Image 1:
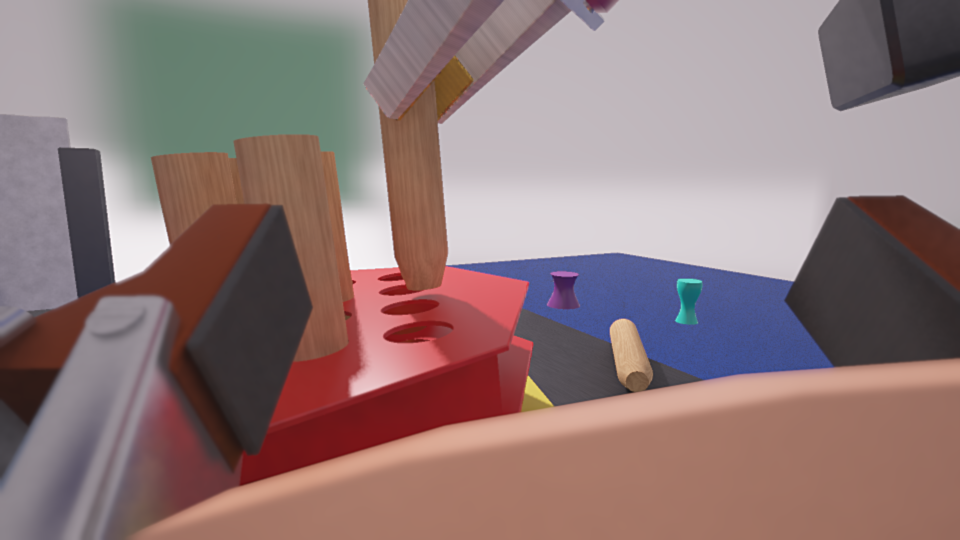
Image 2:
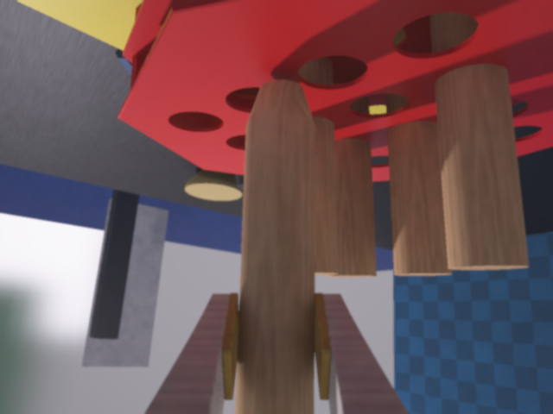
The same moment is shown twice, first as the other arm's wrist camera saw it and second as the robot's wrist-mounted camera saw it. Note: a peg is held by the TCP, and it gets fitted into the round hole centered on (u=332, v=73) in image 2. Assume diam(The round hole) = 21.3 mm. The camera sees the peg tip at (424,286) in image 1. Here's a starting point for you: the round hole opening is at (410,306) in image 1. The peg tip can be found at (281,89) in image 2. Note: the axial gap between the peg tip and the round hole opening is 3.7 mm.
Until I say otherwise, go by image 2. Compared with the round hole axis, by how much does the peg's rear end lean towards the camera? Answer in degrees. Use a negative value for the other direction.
1
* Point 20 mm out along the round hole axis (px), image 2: (334,136)
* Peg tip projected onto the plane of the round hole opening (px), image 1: (425,295)
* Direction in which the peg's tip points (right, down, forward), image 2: [0.02, -0.98, 0.20]
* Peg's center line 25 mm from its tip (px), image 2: (280,167)
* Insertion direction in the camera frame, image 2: [0.00, -0.98, 0.19]
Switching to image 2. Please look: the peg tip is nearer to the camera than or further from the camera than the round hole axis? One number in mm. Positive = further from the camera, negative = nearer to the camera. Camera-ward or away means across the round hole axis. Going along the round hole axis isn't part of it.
2.1
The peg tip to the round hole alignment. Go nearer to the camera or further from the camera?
Nearer
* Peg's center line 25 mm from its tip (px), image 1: (418,222)
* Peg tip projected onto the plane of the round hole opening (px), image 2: (281,78)
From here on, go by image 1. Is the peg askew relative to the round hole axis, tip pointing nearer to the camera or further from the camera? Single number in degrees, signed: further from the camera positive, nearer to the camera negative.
-1
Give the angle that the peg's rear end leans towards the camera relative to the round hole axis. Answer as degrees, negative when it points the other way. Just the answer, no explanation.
-1
